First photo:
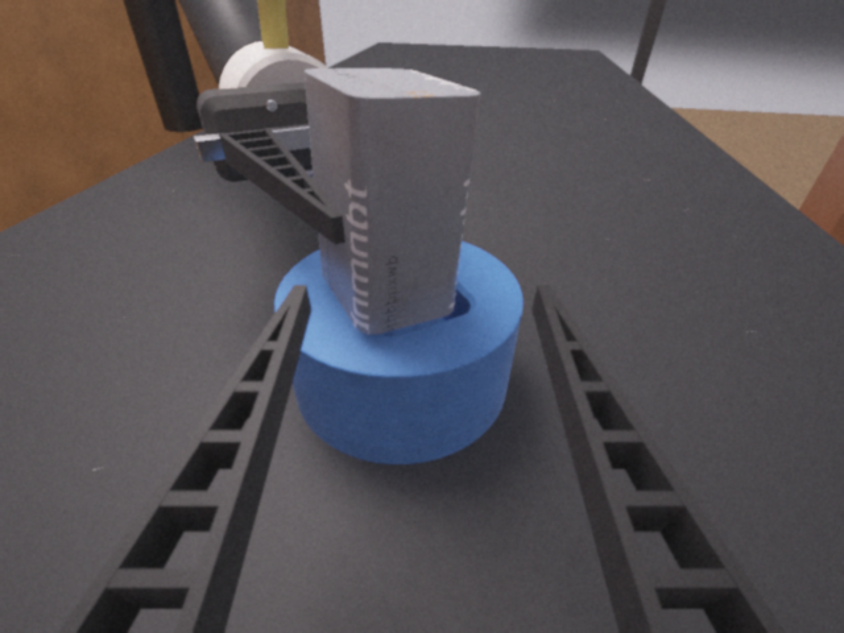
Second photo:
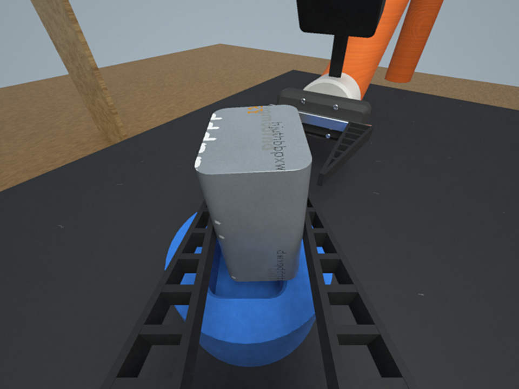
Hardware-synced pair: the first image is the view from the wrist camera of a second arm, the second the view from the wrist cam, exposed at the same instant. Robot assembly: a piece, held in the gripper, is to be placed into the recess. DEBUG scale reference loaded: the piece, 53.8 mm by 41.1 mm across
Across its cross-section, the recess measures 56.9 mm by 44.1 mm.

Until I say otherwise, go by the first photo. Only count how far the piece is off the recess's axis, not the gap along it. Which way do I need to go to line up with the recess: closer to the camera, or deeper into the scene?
Deeper into the scene.
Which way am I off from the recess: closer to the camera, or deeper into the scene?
Closer to the camera.
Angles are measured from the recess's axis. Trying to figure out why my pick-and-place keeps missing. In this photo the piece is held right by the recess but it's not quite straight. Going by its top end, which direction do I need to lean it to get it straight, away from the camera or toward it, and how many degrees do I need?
Toward the camera, 2°
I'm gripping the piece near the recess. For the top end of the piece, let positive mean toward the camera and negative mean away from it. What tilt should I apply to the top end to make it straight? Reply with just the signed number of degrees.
2
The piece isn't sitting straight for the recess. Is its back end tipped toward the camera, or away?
Away
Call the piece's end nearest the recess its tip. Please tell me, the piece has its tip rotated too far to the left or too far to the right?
Too far to the left.
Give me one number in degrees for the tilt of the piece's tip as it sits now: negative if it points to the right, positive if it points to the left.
+3°
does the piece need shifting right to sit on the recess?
yes
